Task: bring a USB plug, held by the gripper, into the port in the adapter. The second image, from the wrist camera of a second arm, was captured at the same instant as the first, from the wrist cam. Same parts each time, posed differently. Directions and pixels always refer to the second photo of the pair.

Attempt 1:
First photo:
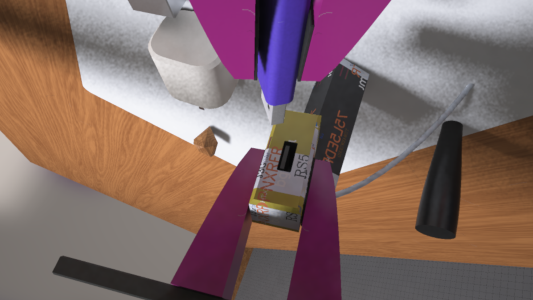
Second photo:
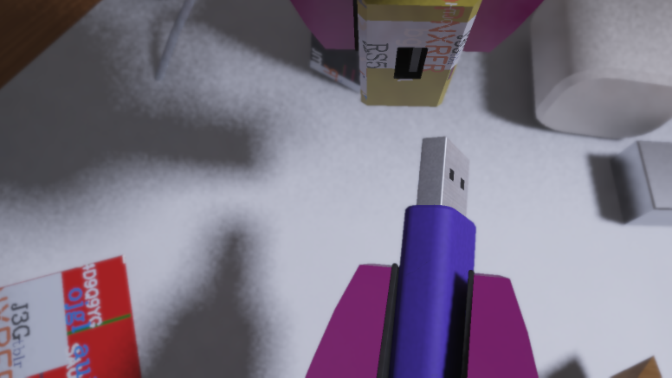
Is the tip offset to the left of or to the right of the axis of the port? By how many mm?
6.1 mm right
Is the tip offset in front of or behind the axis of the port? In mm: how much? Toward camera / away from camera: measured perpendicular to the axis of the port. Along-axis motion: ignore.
9.8 mm behind
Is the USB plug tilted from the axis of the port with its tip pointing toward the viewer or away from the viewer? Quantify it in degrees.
4° away
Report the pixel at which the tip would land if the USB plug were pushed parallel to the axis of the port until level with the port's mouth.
(445, 86)

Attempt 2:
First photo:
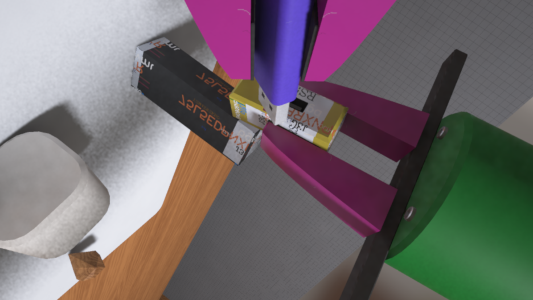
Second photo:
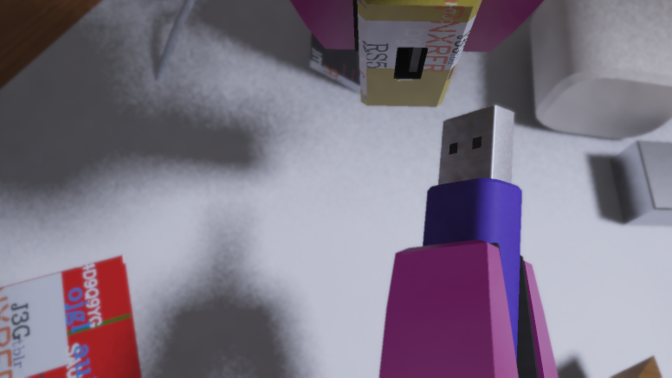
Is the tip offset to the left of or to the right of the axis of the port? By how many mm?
10.8 mm right
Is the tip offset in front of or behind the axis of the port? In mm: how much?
3.1 mm behind
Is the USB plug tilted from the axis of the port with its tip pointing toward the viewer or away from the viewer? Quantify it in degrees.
1° away
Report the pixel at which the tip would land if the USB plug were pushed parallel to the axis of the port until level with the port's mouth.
(475, 69)
